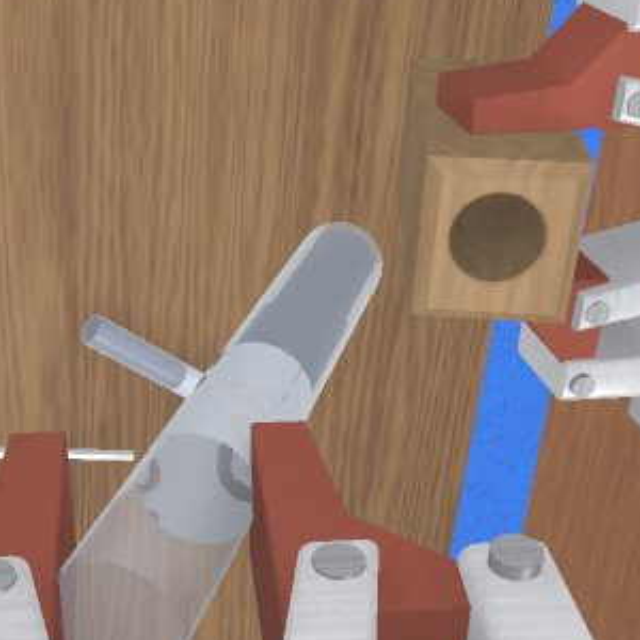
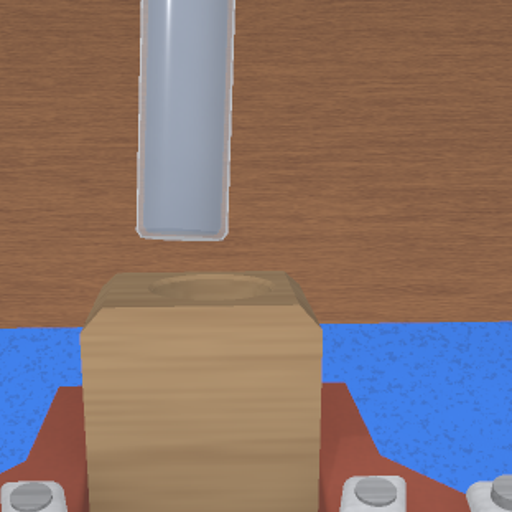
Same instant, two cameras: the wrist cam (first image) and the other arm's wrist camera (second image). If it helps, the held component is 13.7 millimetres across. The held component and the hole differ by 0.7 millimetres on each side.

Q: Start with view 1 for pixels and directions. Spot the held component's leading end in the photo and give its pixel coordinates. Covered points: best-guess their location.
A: [341, 261]

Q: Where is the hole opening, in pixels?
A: [497, 239]

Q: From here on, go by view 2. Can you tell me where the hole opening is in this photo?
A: [211, 286]

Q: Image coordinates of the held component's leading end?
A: [181, 238]

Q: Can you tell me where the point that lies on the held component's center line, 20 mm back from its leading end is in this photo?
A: [185, 100]

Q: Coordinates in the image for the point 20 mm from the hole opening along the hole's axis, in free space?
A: [209, 119]

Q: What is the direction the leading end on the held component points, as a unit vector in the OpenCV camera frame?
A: [-0.03, 0.99, 0.11]

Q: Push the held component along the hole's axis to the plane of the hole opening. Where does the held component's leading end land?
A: [182, 253]

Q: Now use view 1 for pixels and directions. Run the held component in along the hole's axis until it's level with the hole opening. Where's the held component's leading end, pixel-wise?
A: [341, 255]

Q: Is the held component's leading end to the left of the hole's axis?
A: Yes

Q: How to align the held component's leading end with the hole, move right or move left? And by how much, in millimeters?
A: Right, 24.6 mm

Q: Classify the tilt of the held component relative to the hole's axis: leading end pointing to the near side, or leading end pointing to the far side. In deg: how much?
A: Far side, 5°

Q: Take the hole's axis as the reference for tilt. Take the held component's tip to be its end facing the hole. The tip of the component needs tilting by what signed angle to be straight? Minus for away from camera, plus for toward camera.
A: +5°

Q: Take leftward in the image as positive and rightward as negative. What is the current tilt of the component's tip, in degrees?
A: -11°

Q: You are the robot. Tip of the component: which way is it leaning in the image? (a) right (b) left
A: a

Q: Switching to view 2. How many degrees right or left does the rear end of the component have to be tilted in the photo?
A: 3° left.
